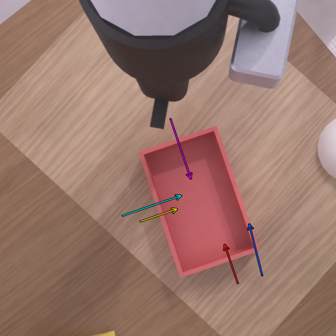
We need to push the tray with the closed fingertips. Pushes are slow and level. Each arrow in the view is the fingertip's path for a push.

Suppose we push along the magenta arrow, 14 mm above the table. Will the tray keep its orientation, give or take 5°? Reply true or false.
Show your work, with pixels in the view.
The push goes from (170, 118) to (190, 178).
In the view, it goes mostly down.
The center of mass is at (198, 201).
The push's line passes through the center of mass.
Pushing down, through the center of mass, slides it with almost no turn.
Answer: true
